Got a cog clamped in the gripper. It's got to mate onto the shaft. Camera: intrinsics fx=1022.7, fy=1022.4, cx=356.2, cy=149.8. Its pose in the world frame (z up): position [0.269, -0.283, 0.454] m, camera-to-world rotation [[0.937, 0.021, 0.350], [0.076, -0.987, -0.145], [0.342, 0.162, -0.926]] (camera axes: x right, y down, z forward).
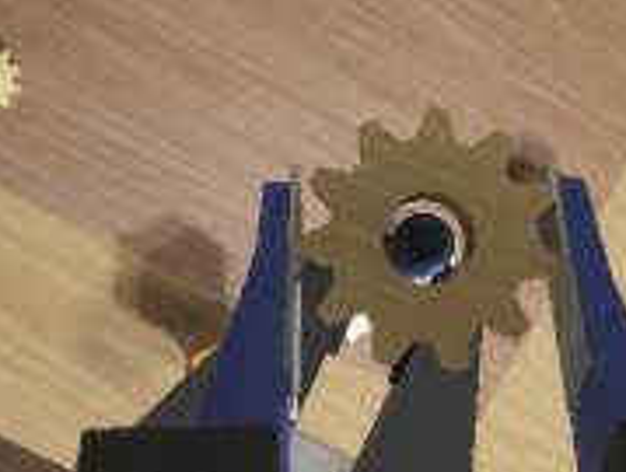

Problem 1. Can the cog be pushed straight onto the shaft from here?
Yes. It's lined up and straight, so push it straight on.

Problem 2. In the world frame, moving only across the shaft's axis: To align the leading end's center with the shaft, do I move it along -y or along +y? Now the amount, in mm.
0.0 mm

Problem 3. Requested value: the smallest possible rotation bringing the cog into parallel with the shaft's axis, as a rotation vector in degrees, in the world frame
[0, 0, 0]

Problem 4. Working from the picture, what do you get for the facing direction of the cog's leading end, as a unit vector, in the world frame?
[0.35, -0.28, -0.89]

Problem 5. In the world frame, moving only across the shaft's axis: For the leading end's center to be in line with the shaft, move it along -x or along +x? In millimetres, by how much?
+x, 0.3 mm

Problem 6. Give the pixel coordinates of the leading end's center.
[422, 243]

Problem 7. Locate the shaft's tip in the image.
[424, 243]

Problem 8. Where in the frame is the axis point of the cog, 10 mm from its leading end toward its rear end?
[427, 239]

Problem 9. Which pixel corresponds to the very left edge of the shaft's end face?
[405, 243]

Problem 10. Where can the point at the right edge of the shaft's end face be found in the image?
[443, 243]

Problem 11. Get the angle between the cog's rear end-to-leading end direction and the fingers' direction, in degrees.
57°

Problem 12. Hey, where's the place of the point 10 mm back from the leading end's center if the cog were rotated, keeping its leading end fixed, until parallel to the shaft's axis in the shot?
[427, 239]

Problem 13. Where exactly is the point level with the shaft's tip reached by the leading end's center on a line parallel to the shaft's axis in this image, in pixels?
[421, 243]
